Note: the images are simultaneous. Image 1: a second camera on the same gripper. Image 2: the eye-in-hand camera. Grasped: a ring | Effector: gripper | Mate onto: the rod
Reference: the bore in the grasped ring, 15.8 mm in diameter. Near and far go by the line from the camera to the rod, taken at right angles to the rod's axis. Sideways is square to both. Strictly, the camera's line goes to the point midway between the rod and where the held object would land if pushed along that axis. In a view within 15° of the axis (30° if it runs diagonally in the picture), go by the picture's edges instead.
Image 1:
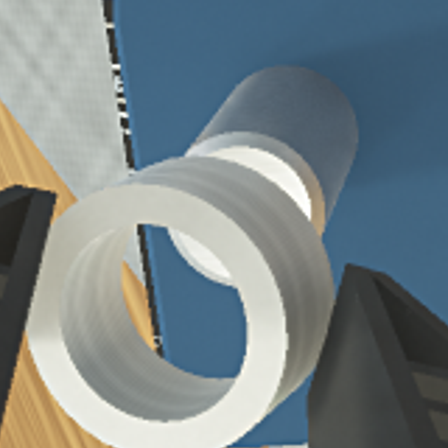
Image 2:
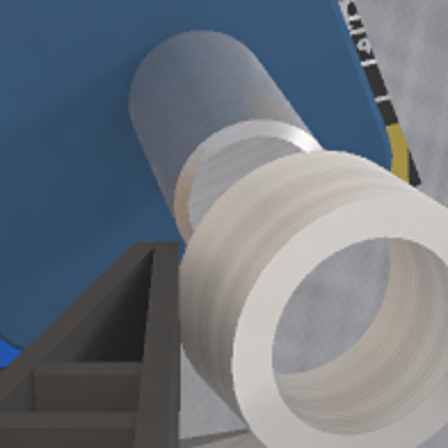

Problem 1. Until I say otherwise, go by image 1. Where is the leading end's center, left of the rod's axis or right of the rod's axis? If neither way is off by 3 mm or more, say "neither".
neither
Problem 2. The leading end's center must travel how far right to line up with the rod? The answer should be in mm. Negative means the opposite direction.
-0.6
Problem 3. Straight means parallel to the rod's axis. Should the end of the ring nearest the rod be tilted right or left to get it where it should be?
left
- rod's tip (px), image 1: [242, 214]
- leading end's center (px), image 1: [208, 286]
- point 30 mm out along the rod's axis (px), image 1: [181, 321]
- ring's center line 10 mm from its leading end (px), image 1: [159, 319]
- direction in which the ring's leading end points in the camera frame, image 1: [0.33, -0.22, 0.92]
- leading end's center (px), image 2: [302, 283]
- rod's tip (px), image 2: [258, 203]
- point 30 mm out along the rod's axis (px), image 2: [340, 346]
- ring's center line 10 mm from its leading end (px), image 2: [360, 331]
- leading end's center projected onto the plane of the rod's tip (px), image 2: [253, 198]
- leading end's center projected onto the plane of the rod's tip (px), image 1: [245, 221]
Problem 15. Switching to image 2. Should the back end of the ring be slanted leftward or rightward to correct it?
It should be slanted leftward.
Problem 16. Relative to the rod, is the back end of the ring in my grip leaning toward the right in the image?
Yes
